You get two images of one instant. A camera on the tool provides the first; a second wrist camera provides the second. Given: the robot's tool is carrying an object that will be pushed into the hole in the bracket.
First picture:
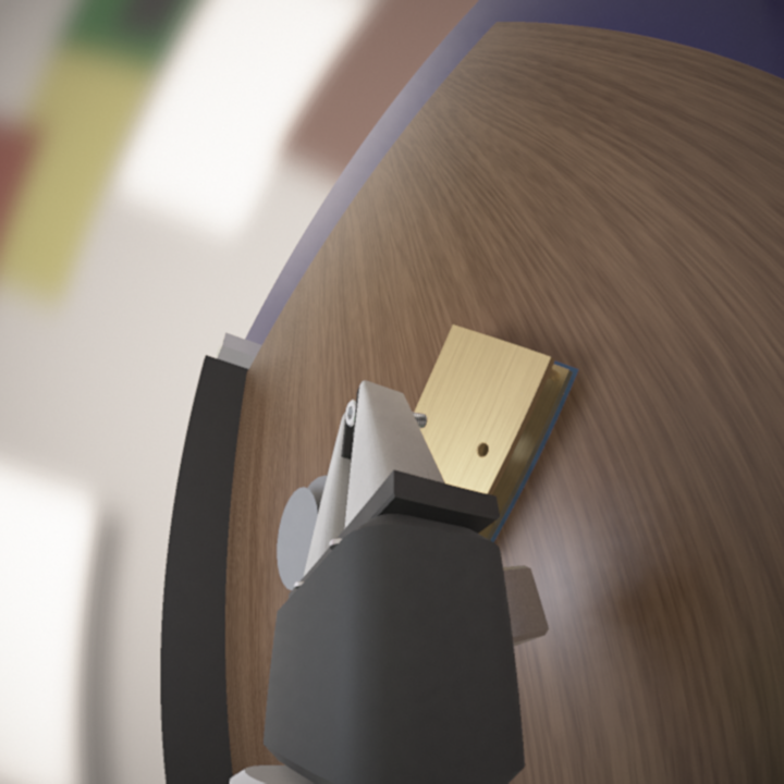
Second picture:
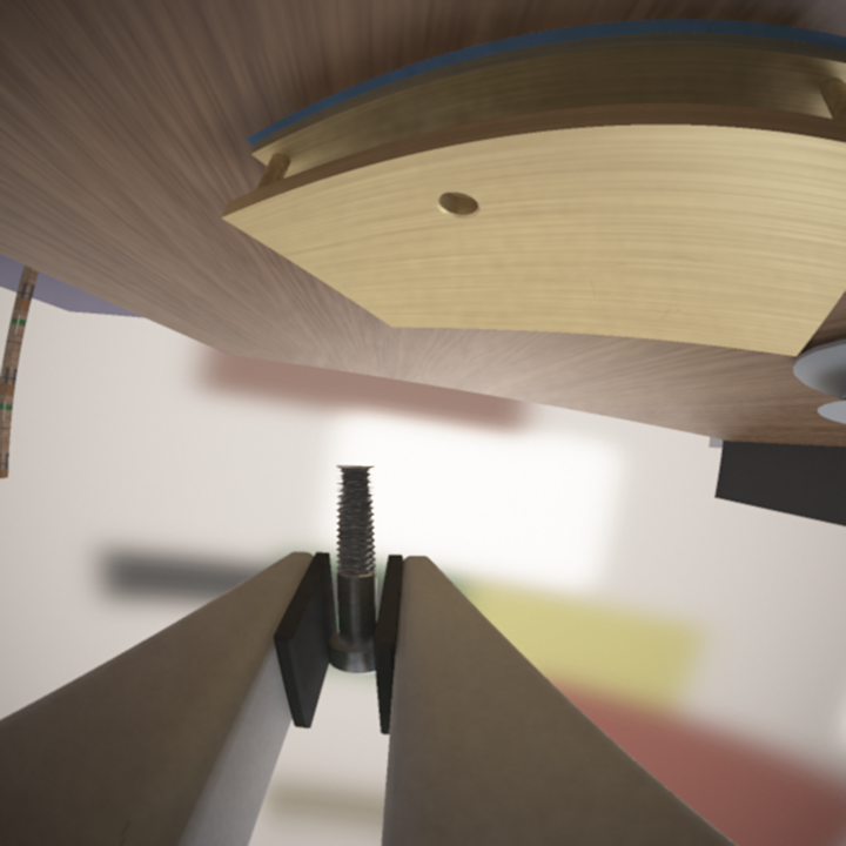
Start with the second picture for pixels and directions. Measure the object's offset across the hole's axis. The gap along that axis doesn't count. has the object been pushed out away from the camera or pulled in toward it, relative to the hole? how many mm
pushed out away from the camera, 1.4 mm
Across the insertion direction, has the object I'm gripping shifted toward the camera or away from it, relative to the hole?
It has shifted away from the camera.
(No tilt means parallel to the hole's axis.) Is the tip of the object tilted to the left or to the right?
The tip is tilted to the left.
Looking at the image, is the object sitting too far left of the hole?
Yes
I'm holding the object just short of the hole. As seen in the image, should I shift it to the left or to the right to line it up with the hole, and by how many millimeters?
To the right, 6.3 mm
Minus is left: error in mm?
-6.3 mm
